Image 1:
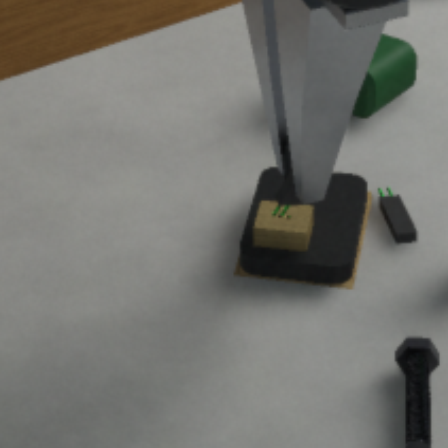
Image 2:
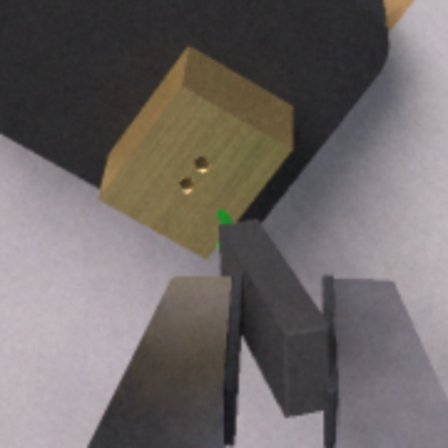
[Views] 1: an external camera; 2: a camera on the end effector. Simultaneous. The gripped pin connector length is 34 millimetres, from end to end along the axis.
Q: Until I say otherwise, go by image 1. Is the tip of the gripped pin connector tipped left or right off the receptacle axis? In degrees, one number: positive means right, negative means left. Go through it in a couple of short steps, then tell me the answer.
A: Tip at (278, 214)
10 mm back along its center line: (288, 198)
If it were straight, that would be at (277, 193)
The difference has a component of 10.6 px right
At about 2.83 px/mm, that's 10.6 / 2.83 = 3.7 mm
Its rear end leans asin(3.7 / 10) = 22° that way, so its tip points left
Answer: -22
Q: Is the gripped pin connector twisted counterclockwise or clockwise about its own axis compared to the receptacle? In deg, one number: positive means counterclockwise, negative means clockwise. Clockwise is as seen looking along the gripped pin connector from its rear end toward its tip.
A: +33
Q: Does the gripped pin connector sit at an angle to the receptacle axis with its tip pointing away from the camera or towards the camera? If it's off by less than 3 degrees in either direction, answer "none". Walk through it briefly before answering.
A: Tip at (278, 214)
10 mm back along its center line: (288, 198)
If it were straight, that would be at (277, 193)
The difference has a component of 2.8 px towards the camera
At about 1.76 px/mm, that's 2.8 / 1.76 = 1.6 mm
Its rear end leans asin(1.6 / 10) = 9° that way, so its tip points away from the camera
Answer: away
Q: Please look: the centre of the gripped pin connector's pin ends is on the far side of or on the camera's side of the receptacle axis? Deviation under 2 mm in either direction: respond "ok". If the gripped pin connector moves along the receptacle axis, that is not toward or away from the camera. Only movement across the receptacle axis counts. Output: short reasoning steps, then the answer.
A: Image 1: tip at (278, 214), receptacle at (283, 216)
Image 2: tip at (222, 229), receptacle at (194, 174)
Let g be the gap along the axis, d the offset away from image 1's camera, and s the offset to the right in image 1
s ≈ -2.0 mm
In image 1 it looks 0.6 mm out along the axis: 0.77 g + 0.64 d = 0.6
In image 2 it looks 4.2 mm across the axis (right is positive): -0.96 d + 0.27 s = 4.2
Solving: g = 4.9 mm, d = -4.9 mm
Answer: camera's side
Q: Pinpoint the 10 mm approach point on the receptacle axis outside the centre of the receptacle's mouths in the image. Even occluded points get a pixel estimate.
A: (283, 195)
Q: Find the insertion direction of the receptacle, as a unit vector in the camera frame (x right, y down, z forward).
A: [0.07, 0.80, 0.59]
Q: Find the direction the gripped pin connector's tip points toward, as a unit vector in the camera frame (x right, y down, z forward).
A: [-0.30, 0.64, 0.71]
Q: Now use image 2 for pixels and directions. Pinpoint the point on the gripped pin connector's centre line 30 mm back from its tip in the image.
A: (294, 349)
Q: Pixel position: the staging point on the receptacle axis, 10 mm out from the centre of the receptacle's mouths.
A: (186, 230)
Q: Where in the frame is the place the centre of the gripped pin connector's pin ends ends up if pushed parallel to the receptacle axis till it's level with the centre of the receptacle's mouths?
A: (224, 201)
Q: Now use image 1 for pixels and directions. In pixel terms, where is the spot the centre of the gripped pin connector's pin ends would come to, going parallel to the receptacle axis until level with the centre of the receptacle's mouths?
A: (278, 225)
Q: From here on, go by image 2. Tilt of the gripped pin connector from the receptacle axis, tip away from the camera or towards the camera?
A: away
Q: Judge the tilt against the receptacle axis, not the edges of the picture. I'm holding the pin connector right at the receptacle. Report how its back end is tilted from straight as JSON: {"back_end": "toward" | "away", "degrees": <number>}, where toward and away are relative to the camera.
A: {"back_end": "toward", "degrees": 19}
